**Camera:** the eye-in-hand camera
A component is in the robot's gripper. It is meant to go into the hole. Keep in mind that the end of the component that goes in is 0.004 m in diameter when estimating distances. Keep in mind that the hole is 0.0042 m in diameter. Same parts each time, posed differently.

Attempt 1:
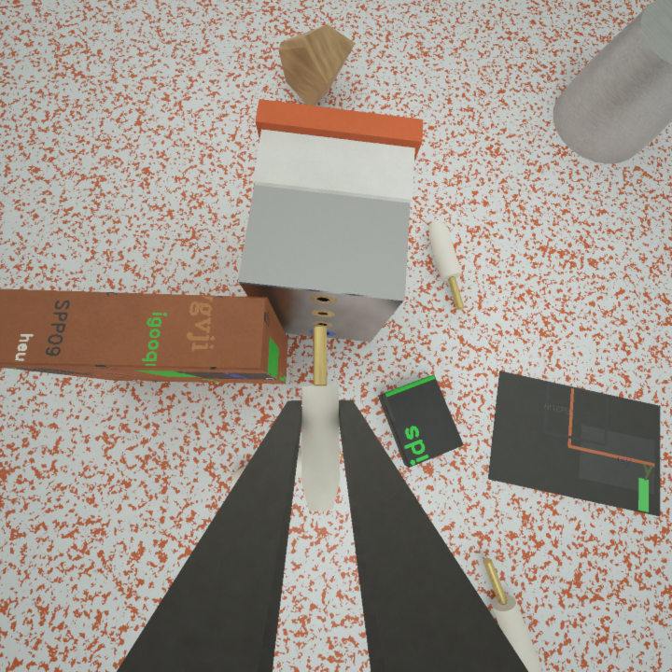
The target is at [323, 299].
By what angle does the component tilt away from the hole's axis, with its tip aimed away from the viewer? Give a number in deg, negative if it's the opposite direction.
0

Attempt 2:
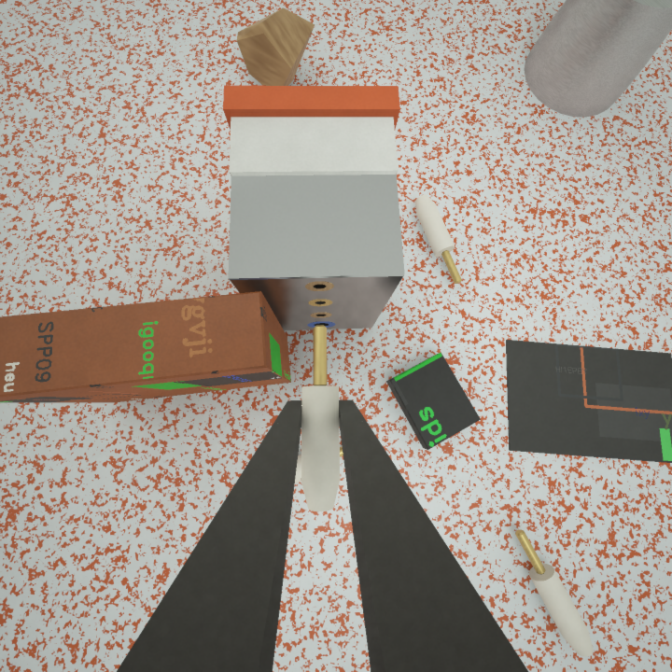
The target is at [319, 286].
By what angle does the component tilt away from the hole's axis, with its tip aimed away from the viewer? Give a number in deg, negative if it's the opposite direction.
0
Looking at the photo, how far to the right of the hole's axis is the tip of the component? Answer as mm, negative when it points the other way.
-0.3

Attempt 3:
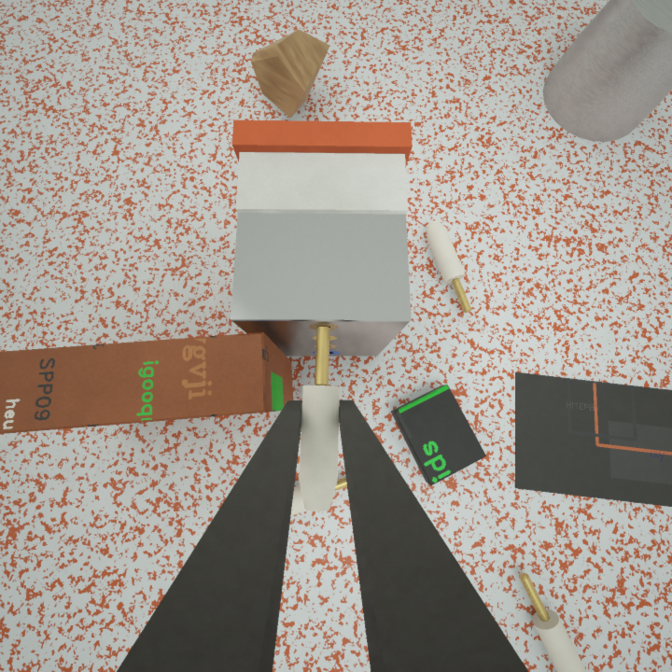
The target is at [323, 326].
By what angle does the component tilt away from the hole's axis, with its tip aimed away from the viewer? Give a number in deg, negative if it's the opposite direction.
0
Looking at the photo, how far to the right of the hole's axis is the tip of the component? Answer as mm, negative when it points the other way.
-0.1
